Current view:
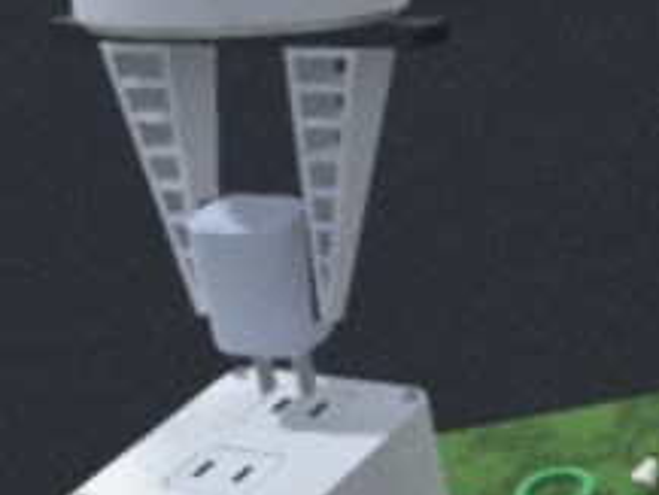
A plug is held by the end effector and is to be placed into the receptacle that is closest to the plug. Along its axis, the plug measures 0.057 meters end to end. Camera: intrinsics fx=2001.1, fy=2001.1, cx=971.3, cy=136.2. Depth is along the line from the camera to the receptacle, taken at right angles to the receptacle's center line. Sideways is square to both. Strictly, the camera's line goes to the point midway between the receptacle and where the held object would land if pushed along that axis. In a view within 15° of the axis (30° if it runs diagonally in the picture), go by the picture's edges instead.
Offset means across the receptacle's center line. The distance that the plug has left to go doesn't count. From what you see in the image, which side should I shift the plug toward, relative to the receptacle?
The right
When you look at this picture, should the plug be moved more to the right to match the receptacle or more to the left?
right
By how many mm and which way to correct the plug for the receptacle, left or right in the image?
1.6 mm right
